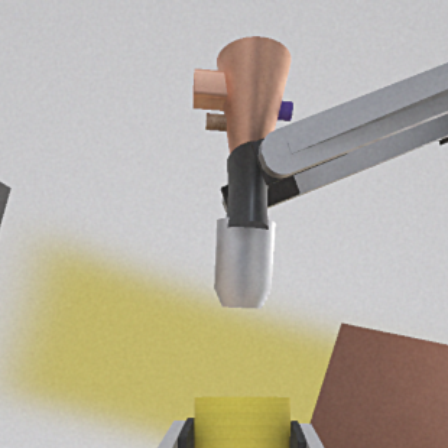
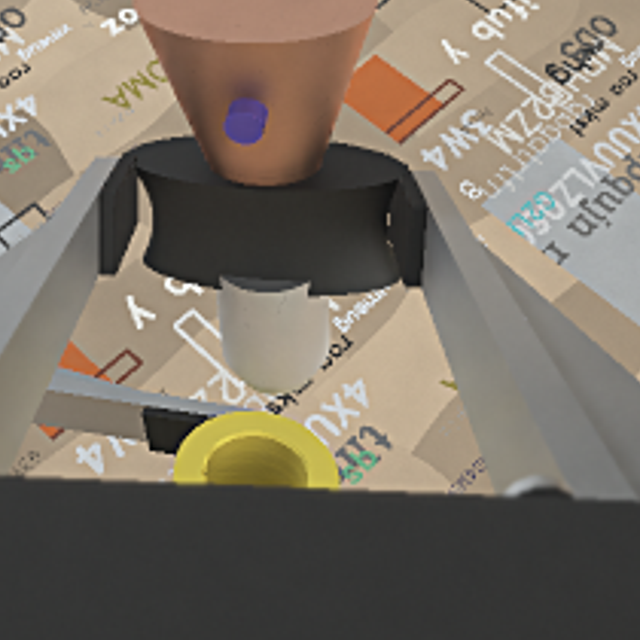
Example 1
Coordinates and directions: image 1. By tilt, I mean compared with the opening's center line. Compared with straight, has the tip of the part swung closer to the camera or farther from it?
farther
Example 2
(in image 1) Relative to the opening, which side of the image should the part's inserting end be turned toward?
Right
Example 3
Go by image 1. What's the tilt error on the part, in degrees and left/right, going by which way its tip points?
2.6° left
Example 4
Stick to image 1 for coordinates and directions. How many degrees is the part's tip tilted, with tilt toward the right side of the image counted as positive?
-2.6°
